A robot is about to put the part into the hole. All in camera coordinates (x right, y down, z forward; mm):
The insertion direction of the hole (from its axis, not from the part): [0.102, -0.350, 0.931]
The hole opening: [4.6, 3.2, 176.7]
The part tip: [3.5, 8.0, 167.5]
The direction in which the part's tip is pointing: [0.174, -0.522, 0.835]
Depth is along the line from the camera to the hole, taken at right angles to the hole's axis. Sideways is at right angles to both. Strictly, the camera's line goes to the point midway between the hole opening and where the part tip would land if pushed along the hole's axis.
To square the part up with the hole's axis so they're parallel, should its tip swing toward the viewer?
no
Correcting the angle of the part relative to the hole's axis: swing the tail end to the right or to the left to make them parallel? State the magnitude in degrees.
2° right
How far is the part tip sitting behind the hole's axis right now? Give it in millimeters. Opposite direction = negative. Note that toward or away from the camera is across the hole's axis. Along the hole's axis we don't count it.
1.2
